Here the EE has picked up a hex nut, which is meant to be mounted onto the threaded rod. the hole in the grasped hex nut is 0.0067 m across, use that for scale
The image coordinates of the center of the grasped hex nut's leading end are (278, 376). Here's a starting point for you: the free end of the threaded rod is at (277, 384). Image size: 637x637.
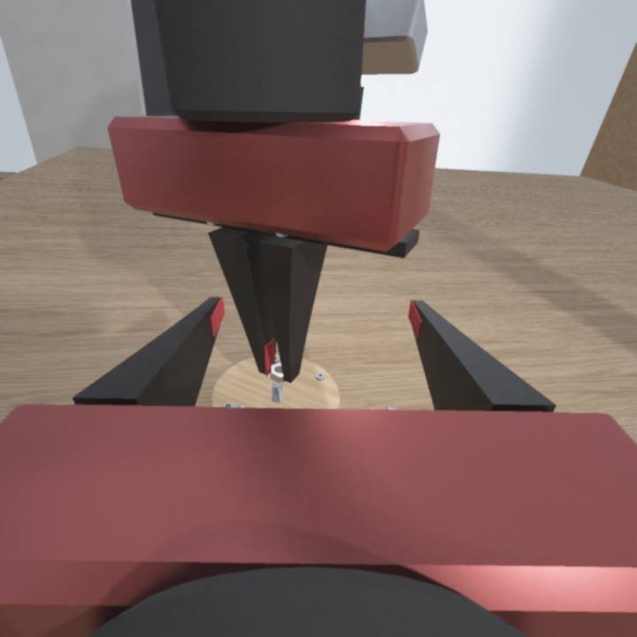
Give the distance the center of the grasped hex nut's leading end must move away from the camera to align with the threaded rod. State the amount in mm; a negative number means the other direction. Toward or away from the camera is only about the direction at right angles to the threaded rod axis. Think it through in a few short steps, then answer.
Leading end at (278, 376), threaded rod at (277, 384)
Gap along the axis ≈ 4.7 mm
Pushed straight on, it lands at (278, 382)
Its miss has a component of 1.7 px further from the camera
Scale that way ≈ 1.19 px/mm
Offset = 1.7 / 1.19 = 1.4 mm
Final answer: -1.4
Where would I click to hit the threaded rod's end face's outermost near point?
(276, 387)
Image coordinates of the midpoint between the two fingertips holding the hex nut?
(279, 374)
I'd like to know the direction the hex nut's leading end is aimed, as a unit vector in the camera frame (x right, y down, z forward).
[-0.20, 0.80, 0.57]
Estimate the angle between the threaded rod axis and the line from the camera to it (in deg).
48°
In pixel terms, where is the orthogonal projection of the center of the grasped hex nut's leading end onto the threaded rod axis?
(277, 378)
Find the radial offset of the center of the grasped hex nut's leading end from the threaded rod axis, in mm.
1.7 mm
